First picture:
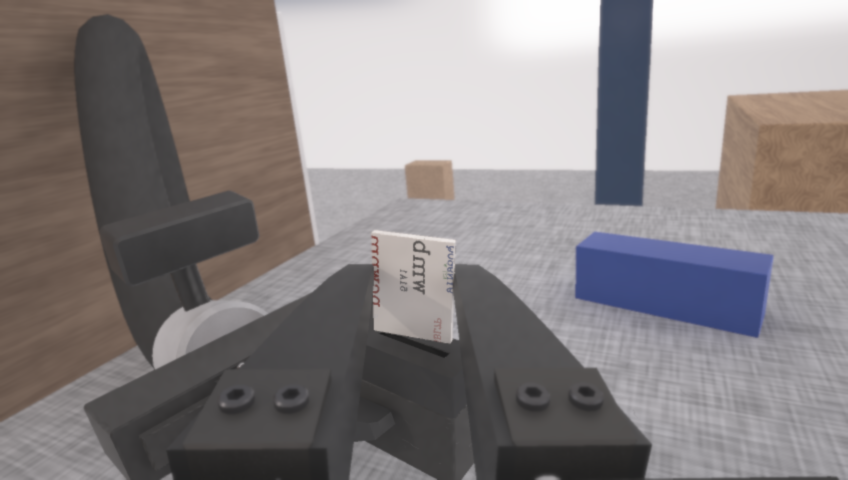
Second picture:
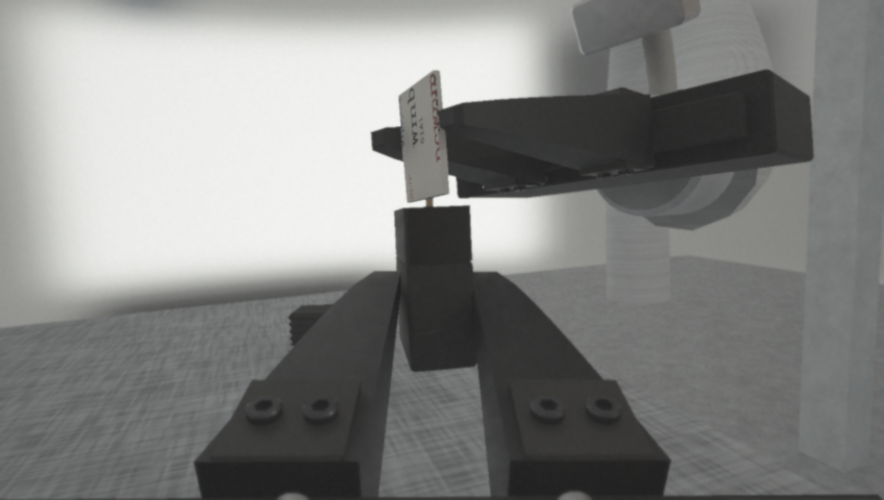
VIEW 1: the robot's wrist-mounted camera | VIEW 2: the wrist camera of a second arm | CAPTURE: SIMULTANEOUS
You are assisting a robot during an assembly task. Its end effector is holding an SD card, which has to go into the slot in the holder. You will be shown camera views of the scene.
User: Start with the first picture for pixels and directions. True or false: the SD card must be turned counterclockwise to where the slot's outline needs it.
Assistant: False

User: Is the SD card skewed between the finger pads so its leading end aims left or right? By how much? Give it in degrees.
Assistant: 0.0°

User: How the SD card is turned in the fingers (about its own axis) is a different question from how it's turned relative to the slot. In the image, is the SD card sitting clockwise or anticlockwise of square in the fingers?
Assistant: clockwise

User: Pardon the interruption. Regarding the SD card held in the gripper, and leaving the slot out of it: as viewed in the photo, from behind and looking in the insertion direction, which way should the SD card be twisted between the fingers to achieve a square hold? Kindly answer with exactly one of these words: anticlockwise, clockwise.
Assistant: anticlockwise

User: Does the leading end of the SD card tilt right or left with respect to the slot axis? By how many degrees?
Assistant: 2.8° left

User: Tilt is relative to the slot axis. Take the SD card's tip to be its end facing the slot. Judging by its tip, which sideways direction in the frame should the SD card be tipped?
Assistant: Right
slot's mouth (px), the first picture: (412, 342)
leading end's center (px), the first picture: (412, 335)
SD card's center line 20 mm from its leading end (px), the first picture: (412, 275)
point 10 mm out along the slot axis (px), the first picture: (411, 313)
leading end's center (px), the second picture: (426, 199)
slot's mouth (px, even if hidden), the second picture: (427, 208)
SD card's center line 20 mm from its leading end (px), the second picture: (421, 126)
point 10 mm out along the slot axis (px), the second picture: (425, 171)
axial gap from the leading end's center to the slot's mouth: 2.5 mm
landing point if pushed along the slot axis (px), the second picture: (427, 208)
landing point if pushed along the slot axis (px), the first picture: (413, 342)

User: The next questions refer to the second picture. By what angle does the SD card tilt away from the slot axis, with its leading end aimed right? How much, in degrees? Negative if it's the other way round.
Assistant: 2.0

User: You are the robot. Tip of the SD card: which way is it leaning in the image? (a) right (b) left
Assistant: a
